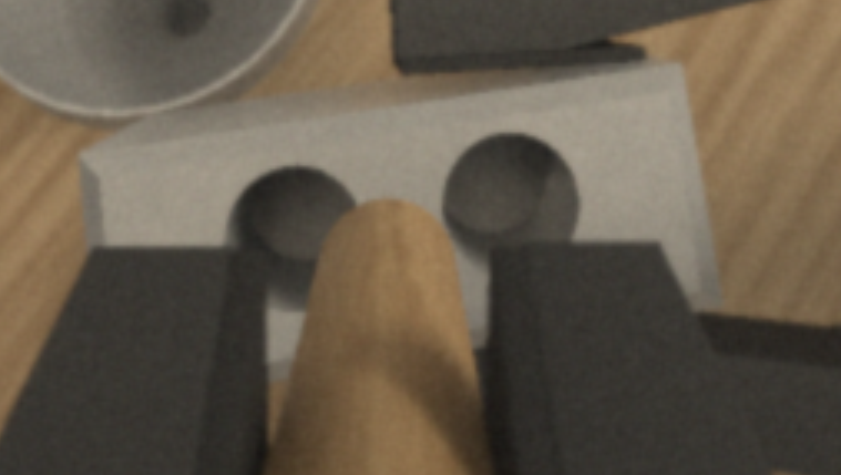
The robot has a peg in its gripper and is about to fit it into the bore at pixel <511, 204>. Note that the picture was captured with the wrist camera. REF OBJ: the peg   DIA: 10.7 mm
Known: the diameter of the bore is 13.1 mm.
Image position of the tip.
[387, 270]
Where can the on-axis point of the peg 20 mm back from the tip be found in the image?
[384, 344]
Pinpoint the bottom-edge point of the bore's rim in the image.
[511, 277]
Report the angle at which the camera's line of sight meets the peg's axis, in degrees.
12.6
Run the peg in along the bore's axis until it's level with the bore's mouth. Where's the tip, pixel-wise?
[385, 220]
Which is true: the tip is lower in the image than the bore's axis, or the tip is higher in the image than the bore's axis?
Lower
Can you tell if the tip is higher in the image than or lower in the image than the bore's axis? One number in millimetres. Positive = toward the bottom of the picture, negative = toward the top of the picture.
+1.4
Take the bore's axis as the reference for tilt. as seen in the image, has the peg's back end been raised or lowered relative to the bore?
it's been lowered.
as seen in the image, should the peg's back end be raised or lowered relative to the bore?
it should be raised.
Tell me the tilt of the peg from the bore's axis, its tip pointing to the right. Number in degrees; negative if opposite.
+0.8
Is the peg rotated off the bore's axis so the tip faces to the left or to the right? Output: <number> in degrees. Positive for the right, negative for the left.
+0.8
